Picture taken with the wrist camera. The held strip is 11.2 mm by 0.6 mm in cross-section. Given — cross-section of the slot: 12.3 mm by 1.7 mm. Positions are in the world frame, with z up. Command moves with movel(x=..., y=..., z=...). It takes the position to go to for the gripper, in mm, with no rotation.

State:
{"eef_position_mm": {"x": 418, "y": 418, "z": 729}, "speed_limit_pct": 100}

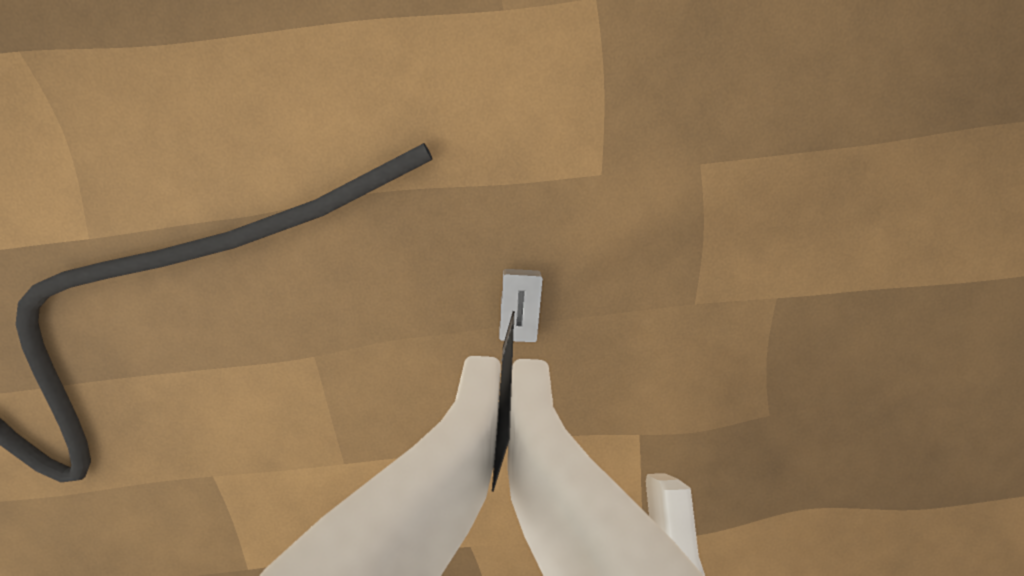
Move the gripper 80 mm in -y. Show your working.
Now at {"x": 418, "y": 418, "z": 729}
Move by {"x": 0, "y": -80, "z": 0}
x: 418 + 0 = 418
y: 418 - 80 = 338
z: 729 + 0 = 729
So: movel(x=418, y=338, z=729)
